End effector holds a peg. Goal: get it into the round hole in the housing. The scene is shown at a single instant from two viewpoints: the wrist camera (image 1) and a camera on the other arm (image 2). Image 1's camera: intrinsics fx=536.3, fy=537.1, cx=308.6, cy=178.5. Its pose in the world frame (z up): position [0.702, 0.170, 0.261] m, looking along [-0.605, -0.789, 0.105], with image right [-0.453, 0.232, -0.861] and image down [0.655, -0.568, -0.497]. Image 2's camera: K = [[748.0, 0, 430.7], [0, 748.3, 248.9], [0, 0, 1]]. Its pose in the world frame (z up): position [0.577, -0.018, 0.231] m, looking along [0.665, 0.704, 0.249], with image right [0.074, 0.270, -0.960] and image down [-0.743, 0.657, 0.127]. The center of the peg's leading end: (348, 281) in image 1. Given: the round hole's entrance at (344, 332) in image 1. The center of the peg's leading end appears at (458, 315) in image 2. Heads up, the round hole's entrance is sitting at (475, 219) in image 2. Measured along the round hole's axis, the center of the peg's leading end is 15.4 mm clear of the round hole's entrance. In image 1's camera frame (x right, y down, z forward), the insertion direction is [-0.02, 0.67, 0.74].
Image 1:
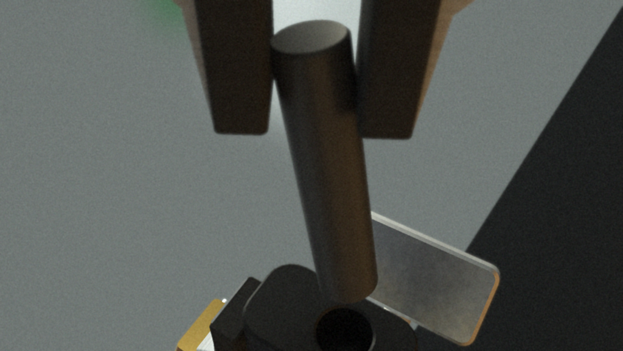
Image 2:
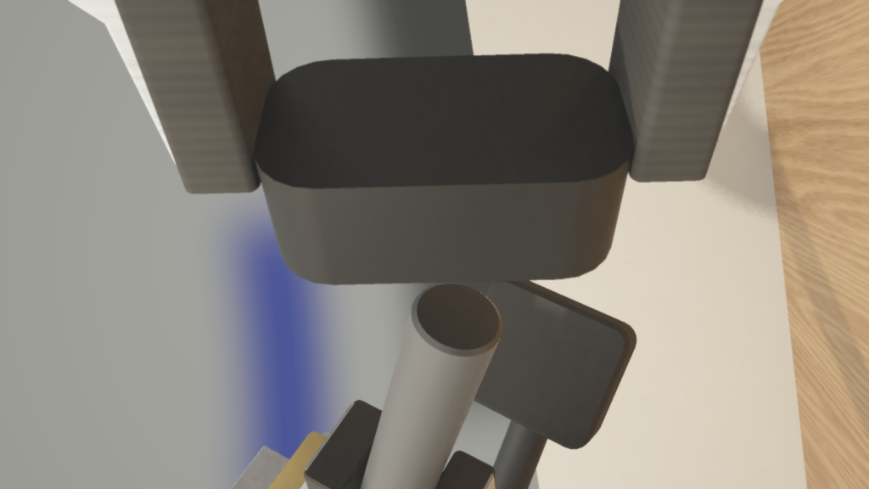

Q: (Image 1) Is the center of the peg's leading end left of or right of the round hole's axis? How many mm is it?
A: Left, 1 mm

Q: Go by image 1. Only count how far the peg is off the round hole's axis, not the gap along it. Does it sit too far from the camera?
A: Yes.

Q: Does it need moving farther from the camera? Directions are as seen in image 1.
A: No.

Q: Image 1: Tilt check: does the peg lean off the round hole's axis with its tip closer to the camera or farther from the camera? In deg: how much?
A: Closer, 8 degrees

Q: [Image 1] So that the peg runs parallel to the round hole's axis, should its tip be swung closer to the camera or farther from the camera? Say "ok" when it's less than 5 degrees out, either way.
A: Farther

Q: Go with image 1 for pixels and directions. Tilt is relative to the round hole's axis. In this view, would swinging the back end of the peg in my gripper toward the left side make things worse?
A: Yes

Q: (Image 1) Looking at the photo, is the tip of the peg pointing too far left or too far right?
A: It's pointing too far right.
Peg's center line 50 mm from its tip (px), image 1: (316, 83)
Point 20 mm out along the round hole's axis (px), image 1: (350, 289)
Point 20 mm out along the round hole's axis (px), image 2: (473, 311)
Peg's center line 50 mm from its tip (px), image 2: (398, 482)
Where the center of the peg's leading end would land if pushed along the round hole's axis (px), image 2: (457, 242)
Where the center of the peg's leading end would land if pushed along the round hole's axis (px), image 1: (343, 314)

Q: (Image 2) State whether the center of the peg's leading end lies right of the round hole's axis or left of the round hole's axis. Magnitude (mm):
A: Left, 2 mm

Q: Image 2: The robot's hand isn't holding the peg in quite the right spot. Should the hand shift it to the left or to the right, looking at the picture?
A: It should shift it to the right.

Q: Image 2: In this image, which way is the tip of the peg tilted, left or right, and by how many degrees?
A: Right, 13 degrees

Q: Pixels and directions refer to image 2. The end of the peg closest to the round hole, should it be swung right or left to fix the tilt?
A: It should be swung left.
